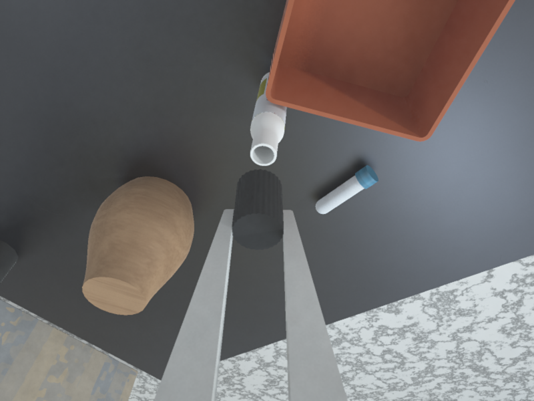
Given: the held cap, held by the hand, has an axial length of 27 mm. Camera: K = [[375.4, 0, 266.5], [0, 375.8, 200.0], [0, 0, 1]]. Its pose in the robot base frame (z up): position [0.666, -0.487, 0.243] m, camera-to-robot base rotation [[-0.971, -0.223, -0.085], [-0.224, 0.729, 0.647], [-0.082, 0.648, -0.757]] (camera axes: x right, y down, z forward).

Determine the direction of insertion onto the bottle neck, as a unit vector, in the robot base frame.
[0.00, 0.00, -1.00]

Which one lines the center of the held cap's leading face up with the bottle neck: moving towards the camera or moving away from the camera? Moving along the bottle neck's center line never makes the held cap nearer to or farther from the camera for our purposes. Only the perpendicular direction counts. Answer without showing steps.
away

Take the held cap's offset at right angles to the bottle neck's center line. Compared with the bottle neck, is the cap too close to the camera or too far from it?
Too close

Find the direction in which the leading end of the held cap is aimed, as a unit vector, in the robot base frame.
[0.07, 0.03, -1.00]

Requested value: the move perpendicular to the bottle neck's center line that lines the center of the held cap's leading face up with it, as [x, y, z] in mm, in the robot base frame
[0.1, 5.7, 0.0]

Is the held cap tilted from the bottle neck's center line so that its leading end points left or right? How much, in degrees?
left, 4.2 degrees

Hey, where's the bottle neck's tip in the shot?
[263, 155]

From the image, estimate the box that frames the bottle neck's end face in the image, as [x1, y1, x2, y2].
[250, 143, 276, 166]

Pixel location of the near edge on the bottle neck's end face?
[265, 143]

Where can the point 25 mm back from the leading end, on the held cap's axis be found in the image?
[257, 228]

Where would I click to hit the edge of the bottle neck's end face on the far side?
[261, 165]

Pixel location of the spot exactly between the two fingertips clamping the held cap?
[258, 213]

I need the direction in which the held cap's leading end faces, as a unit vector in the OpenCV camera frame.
[0.01, -0.64, 0.77]

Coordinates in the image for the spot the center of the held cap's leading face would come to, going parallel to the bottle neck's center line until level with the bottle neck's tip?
[265, 145]
